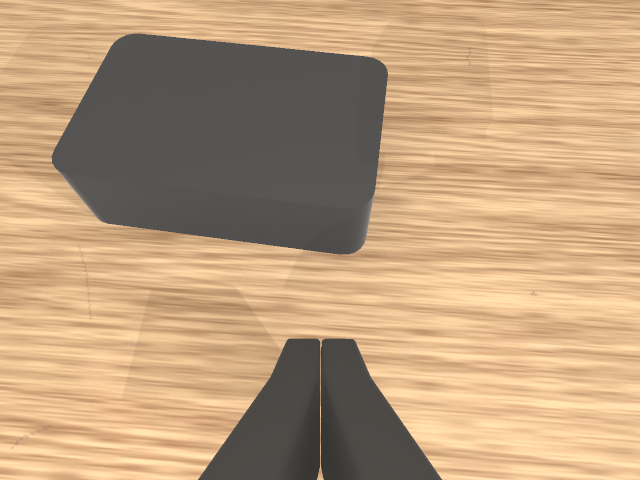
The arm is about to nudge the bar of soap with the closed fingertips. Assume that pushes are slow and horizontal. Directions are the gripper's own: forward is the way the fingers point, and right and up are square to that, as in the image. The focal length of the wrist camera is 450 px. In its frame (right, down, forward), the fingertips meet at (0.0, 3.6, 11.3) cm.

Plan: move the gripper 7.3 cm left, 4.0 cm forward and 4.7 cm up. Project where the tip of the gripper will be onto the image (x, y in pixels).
(91, 181)

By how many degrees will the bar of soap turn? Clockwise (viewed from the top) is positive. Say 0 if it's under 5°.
16

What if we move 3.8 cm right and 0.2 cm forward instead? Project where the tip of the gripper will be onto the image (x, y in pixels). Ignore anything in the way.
(470, 379)

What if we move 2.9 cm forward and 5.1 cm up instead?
(321, 171)
